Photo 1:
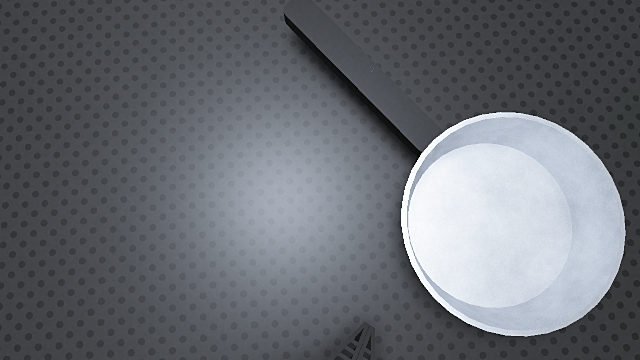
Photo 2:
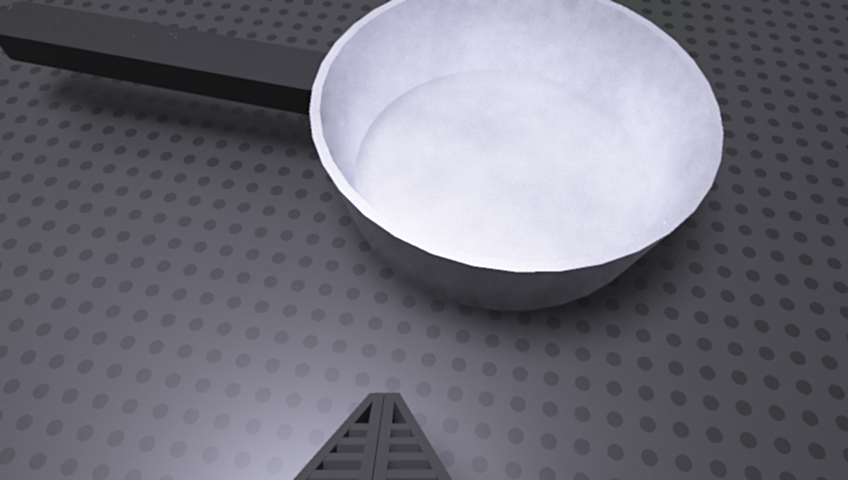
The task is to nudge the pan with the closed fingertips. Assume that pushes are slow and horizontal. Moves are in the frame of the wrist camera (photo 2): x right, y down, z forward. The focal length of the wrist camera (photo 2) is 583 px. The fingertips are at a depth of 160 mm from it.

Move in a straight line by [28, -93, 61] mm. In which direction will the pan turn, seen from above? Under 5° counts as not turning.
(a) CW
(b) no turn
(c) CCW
b

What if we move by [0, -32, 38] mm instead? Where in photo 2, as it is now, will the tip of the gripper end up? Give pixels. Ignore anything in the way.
[392, 284]
